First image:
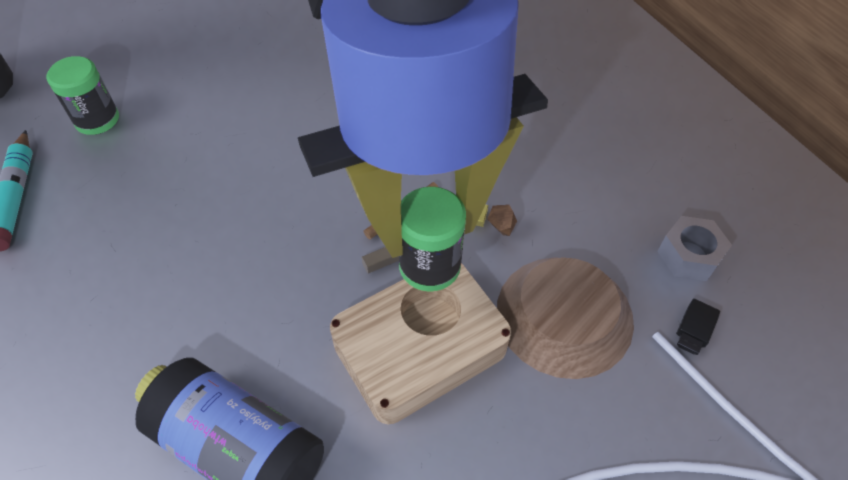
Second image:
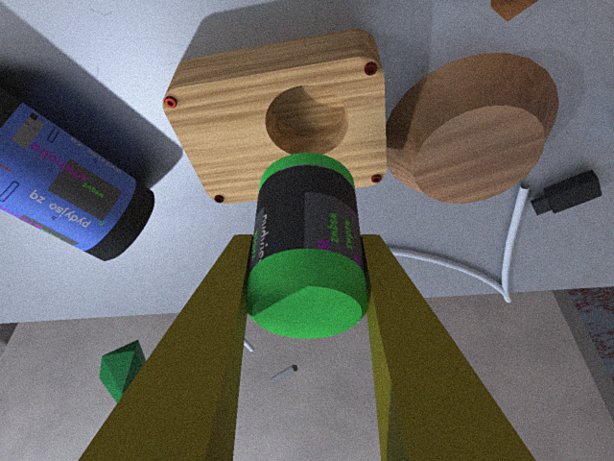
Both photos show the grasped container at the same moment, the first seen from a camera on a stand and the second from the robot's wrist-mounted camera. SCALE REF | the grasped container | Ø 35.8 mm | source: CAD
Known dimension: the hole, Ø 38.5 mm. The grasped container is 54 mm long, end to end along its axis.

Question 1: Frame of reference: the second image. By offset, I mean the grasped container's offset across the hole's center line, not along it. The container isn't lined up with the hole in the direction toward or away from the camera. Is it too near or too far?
Too near
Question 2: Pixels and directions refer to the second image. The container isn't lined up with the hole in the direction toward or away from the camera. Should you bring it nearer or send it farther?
Farther
